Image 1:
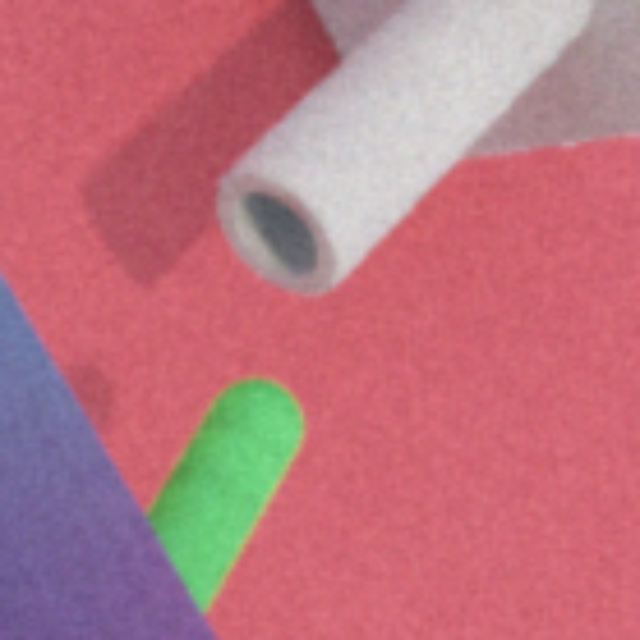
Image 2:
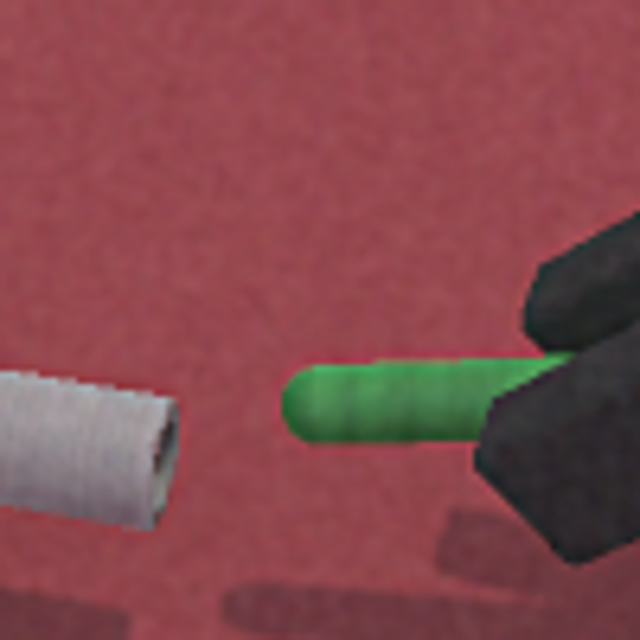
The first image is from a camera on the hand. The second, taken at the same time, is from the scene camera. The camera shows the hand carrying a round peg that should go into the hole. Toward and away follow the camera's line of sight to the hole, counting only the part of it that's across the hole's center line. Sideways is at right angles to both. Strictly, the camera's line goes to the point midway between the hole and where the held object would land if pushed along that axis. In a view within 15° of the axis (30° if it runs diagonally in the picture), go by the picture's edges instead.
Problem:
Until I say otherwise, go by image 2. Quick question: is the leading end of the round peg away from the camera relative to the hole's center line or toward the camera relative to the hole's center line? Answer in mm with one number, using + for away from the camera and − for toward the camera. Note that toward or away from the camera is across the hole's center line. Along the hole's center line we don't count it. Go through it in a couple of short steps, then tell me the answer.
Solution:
Image 2: tip at (281, 407), hole at (164, 465)
Image 1: tip at (274, 392), hole at (275, 234)
Let g be the gap along the axis, d the offset away from image 2's camera, and s the offset downward in image 2
s ≈ -6.9 mm
In image 2 it looks 9.3 mm out along the axis: 0.98 g + 0.18 d = 9.3
In image 1 it looks 8.4 mm out along the axis: 0.82 g + 0.53 d + 0.21 s = 8.4
Solving: g = 8.5 mm, d = 5.4 mm
Answer: 5.4
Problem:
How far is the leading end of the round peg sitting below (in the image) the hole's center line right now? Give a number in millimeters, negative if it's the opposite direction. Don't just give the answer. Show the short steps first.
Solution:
Tip at (281, 407), hole at (164, 465)
Gap along the axis ≈ 8.5 mm
Pushed straight in, it lands at (188, 391)
Its miss has a component of 77.0 px up in the image
Scale that way ≈ 11.23 px/mm
Offset = 77.0 / 11.23 = 6.9 mm
Answer: -6.9
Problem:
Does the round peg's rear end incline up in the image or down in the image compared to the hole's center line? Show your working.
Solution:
Tip at (281, 407)
10 mm back along its center line: (393, 403)
If it were straight, that would be at (391, 425)
The difference has a component of 22.3 px up in the image
At about 11.3 px/mm, that's 22.3 / 11.3 = 2.0 mm
Its rear end leans asin(2.0 / 10) = 12° that way, so its tip points down in the image
Answer: up
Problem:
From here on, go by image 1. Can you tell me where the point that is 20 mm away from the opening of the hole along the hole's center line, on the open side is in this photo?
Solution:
(110, 398)
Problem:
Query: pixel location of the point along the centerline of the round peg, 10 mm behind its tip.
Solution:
(217, 490)
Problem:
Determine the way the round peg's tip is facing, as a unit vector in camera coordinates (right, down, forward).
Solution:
[0.44, -0.72, 0.54]
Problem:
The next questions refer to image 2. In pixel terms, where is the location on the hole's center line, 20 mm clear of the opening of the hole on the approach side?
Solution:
(388, 504)
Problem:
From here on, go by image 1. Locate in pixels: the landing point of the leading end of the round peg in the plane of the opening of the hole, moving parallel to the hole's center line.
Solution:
(338, 323)
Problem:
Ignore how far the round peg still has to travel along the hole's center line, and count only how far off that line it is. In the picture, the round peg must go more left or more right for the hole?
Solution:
More left
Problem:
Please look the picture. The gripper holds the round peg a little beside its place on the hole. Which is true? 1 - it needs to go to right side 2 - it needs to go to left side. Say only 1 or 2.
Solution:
2
